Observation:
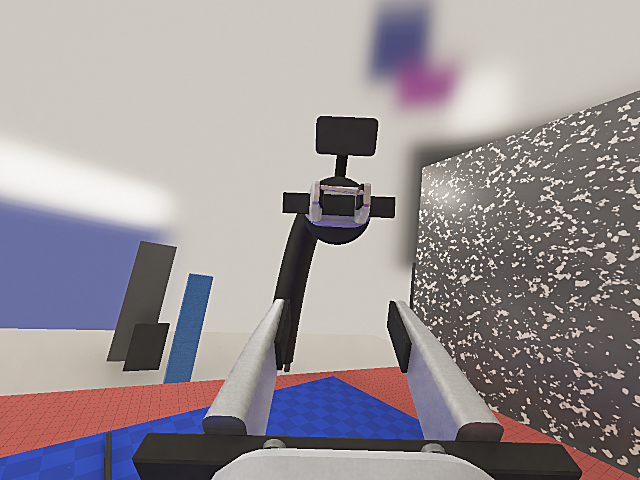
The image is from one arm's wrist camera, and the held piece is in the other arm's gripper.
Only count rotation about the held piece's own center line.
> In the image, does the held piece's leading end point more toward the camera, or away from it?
toward

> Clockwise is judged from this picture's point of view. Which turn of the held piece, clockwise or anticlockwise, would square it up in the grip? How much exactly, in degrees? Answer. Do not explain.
4.7 degrees anticlockwise
